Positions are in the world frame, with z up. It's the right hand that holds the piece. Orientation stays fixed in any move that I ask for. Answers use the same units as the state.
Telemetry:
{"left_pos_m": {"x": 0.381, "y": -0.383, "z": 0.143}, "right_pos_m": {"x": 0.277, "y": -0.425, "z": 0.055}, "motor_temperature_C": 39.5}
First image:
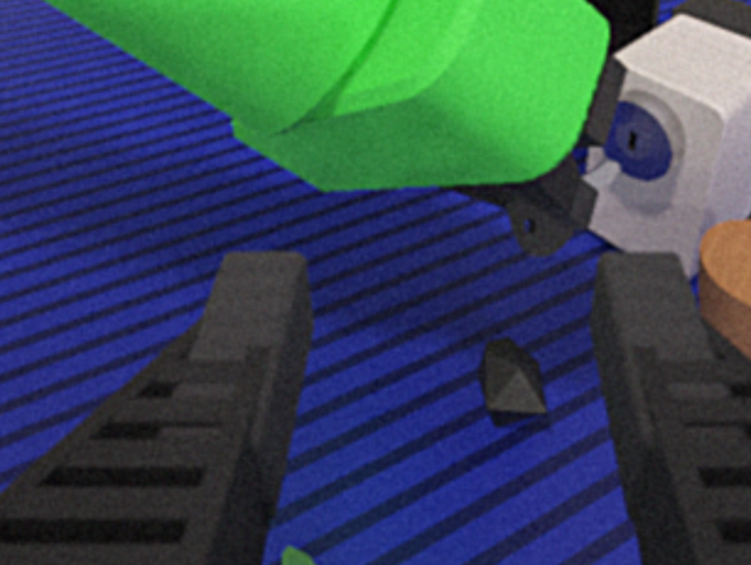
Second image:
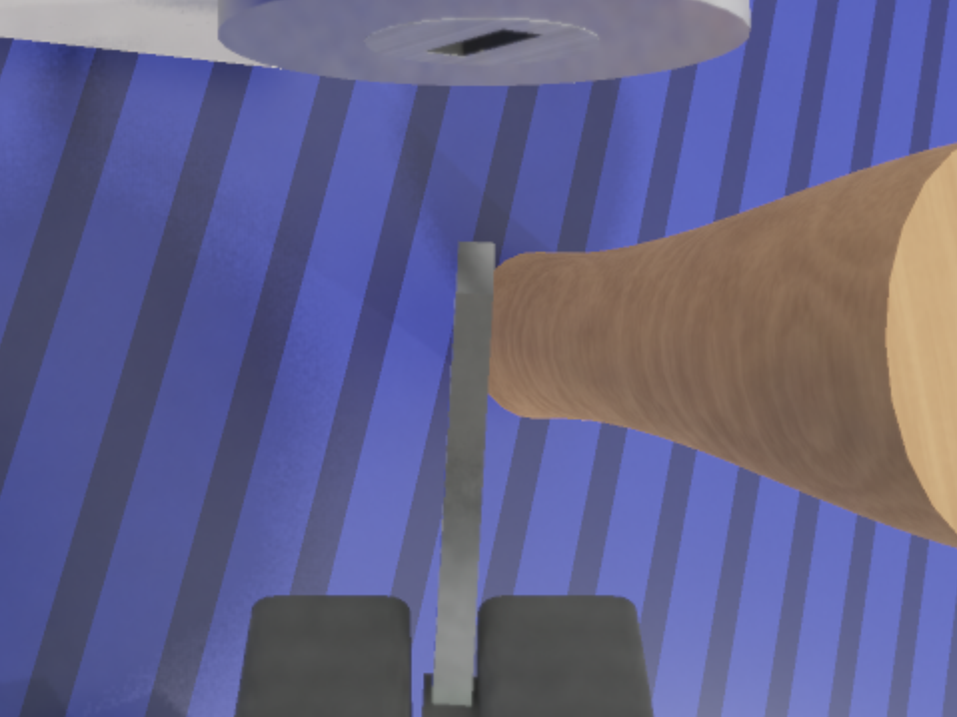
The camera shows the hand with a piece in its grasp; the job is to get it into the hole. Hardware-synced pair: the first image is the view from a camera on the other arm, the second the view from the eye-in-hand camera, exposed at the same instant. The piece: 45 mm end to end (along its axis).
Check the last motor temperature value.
39.5 C

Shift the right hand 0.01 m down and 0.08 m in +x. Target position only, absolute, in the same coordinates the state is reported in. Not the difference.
{"x": 0.357, "y": -0.425, "z": 0.045}
